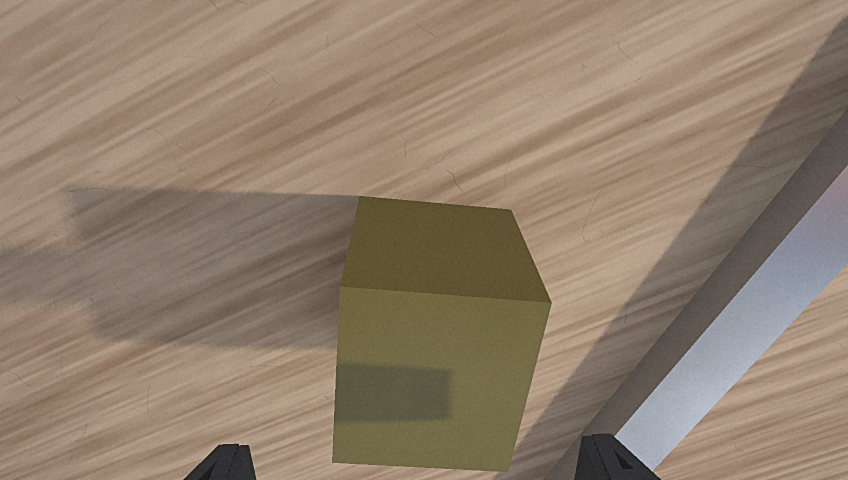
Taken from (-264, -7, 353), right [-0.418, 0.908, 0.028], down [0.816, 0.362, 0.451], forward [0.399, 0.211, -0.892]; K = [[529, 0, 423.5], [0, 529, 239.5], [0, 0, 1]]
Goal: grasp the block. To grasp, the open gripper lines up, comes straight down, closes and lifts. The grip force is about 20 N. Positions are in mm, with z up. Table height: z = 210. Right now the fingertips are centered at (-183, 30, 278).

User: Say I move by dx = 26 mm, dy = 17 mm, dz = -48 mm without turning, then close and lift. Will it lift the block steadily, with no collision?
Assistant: No

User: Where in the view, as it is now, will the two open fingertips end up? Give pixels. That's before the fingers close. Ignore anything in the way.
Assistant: (325, 410) and (534, 404)

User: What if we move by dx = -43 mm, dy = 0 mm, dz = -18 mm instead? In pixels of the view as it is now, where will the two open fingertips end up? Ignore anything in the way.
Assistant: (340, 254) and (664, 248)

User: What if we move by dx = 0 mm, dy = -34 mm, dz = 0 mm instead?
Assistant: (80, 421) and (426, 412)
